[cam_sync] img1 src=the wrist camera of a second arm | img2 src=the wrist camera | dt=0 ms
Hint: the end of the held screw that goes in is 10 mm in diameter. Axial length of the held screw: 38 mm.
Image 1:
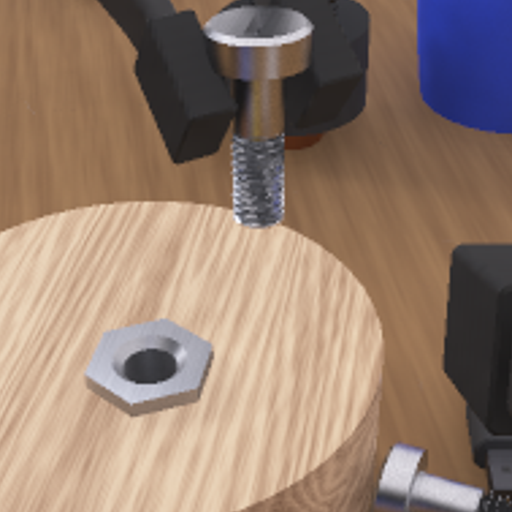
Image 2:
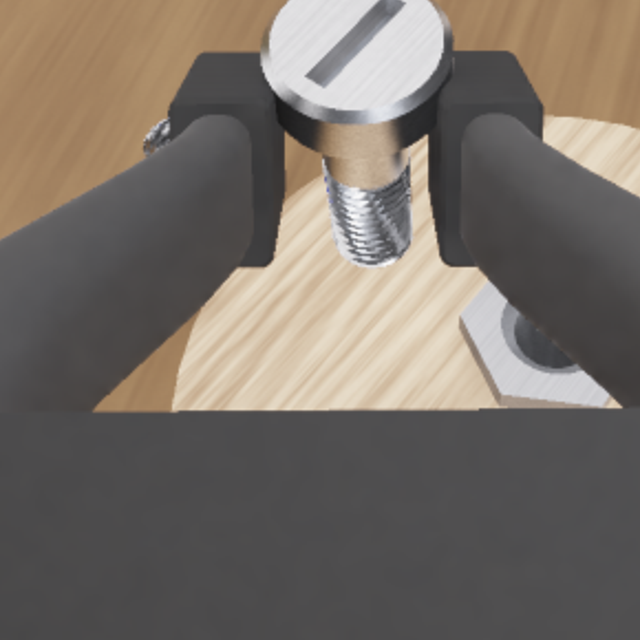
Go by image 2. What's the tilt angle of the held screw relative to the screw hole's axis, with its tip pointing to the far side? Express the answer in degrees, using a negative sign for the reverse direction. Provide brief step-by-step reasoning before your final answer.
Tip at [372, 235]
30 mm back along its center line: [360, 89]
If it were straight, that would be at [375, 71]
The difference has a component of 18.5 px to the near side
At about 7.34 px/mm, that's 18.5 / 7.34 = 2.5 mm
Its top leans asin(2.5 / 30) = 5° that way, so its tip points to the far side
=> +5
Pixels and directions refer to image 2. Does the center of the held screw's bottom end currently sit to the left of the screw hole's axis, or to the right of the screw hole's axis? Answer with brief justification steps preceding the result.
Tip at [372, 235], screw hole at [555, 326]
Gap along the axis ≈ 24.4 mm
Pushed straight in, it lands at [371, 335]
Its miss has a component of 181.0 px left
Scale that way ≈ 7.22 px/mm
Offset = 181.0 / 7.22 = 25.1 mm
=> left
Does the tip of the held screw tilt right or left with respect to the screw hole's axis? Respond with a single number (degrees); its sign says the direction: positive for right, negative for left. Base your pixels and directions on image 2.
+2
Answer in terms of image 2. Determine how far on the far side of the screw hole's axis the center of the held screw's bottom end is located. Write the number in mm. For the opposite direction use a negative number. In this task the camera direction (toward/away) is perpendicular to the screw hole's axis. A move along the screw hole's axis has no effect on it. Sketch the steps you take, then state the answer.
Image 2: tip at [372, 235], screw hole at [555, 326]
Image 1: tip at [258, 217], screw hole at [149, 359]
Let g be the gap along the axis, d the offset away from image 2's camera, and s the offset to the right in image 2
s ≈ -25.1 mm
In image 2 it looks 5.1 mm out along the axis: 0.52 g + 0.85 d + 0.12 s = 5.1
In image 1 it looks 25.0 mm out along the axis: 0.76 g - 0.64 d - 0.11 s = 25.0
Solving: g = 24.6 mm, d = -5.5 mm
=> -5.5
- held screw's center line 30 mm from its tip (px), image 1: [258, 67]
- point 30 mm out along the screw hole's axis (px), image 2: [586, 199]
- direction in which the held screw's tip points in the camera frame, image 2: [0.04, 0.54, 0.84]
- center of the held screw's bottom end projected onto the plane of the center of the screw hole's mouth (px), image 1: [259, 317]
